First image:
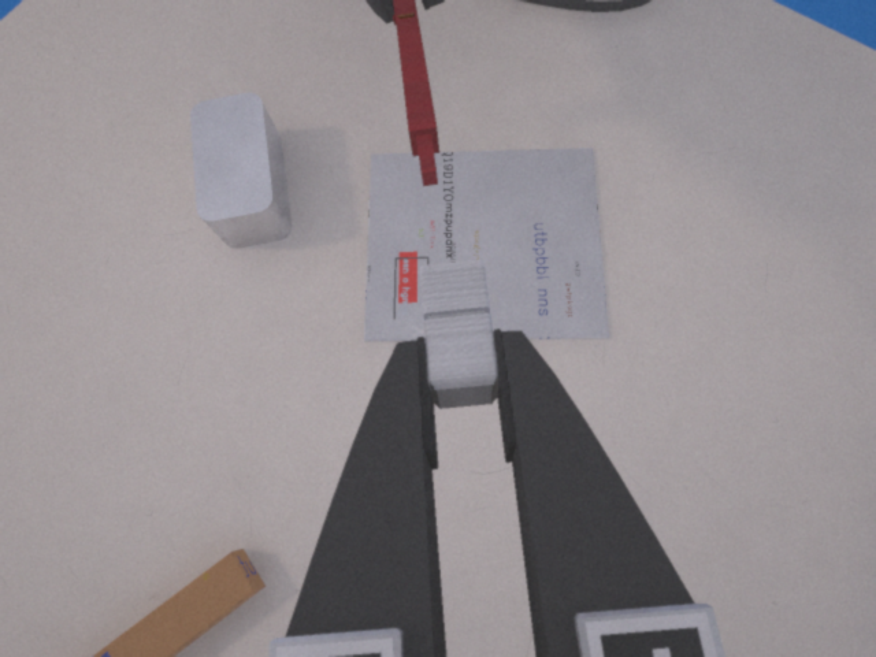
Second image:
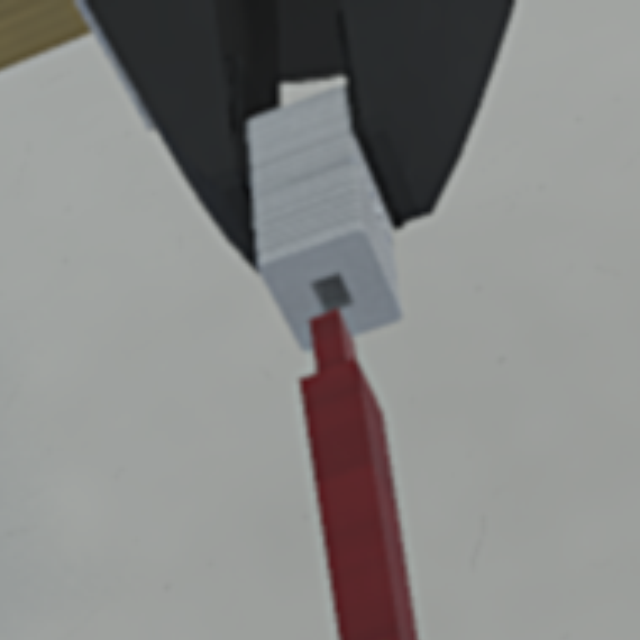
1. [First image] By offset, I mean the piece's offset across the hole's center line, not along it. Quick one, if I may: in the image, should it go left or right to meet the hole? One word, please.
right
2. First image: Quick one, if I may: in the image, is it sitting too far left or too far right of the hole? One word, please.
left
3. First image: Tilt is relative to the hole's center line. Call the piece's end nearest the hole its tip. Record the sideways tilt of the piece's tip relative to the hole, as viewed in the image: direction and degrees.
Right, 3°
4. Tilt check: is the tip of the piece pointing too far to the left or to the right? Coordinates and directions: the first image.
right
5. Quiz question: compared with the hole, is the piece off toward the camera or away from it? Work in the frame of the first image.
Toward it
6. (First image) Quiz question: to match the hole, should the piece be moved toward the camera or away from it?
Away from it
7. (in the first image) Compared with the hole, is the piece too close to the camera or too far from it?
Too close
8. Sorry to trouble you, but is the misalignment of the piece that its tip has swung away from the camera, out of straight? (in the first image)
Yes
